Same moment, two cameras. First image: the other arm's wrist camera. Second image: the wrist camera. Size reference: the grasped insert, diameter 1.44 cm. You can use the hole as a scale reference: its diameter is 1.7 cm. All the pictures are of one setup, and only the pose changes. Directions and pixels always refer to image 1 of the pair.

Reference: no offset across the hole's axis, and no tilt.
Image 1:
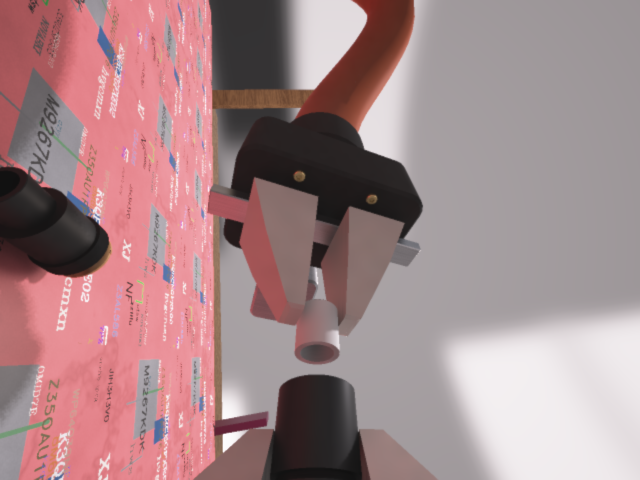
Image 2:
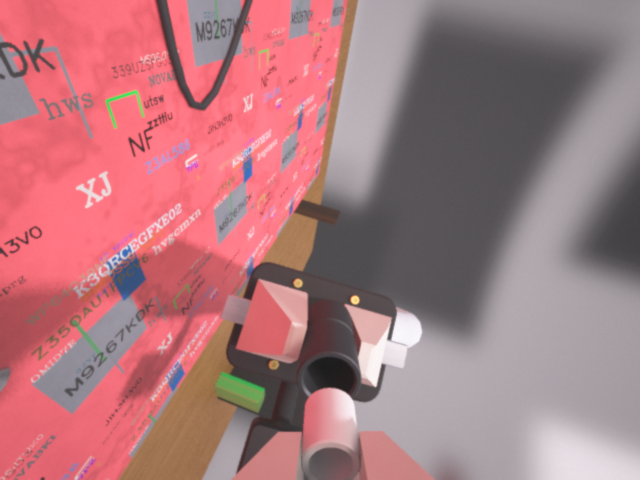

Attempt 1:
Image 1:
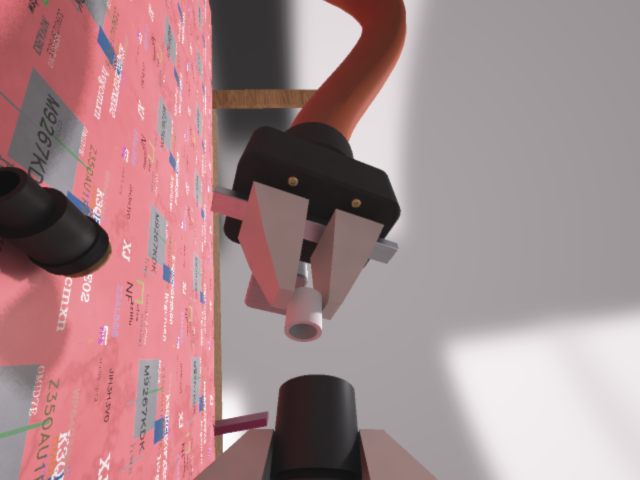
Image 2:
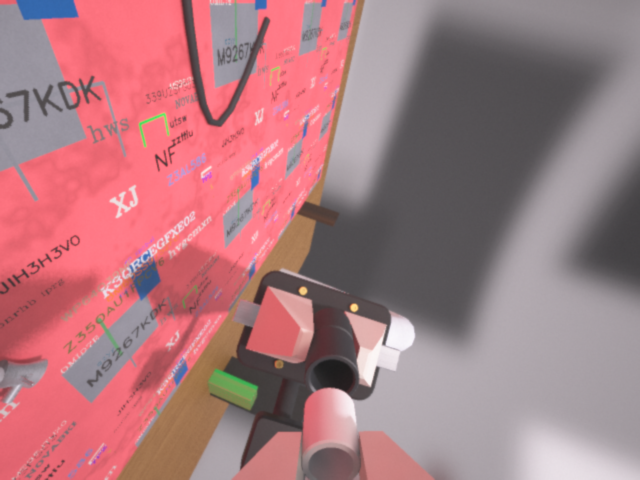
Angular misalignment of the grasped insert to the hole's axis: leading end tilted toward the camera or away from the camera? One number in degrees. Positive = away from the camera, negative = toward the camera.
0

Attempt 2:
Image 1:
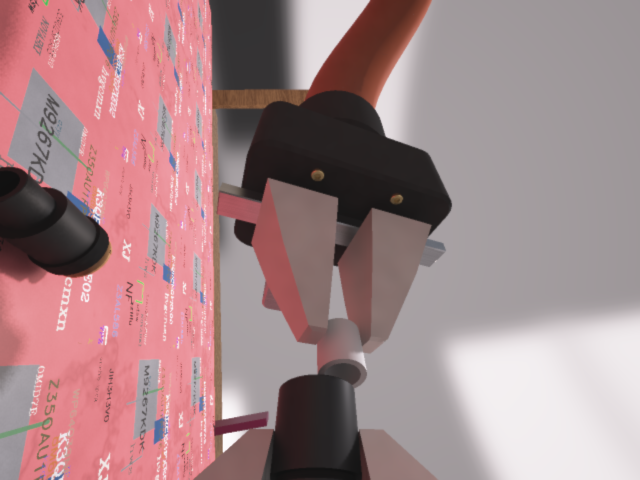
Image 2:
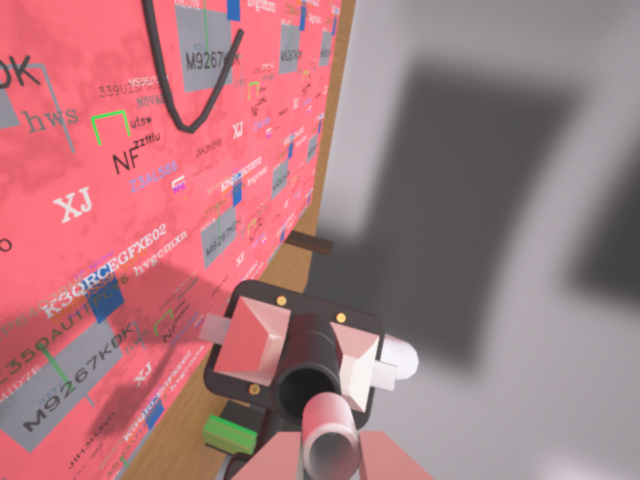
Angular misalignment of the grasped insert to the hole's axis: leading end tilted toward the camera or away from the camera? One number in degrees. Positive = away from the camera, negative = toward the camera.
-12

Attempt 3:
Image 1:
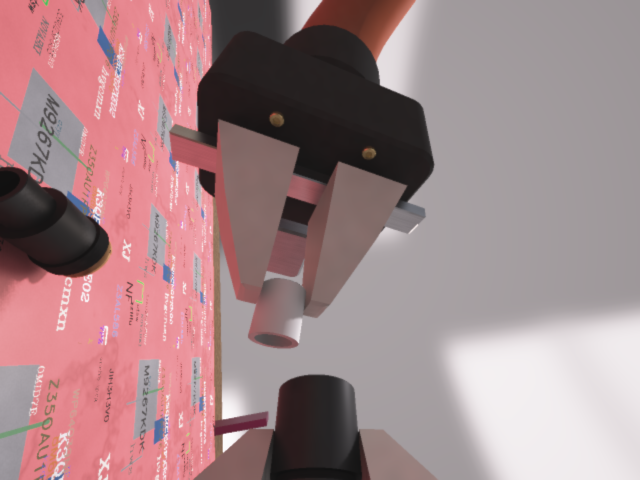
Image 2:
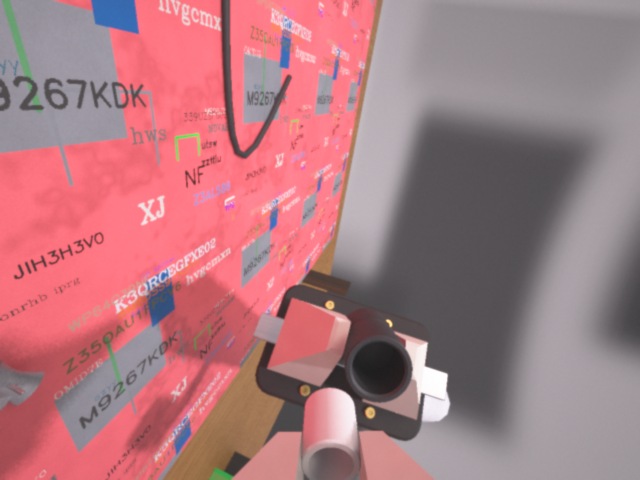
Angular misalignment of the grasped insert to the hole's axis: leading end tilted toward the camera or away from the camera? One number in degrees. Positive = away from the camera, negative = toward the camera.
14
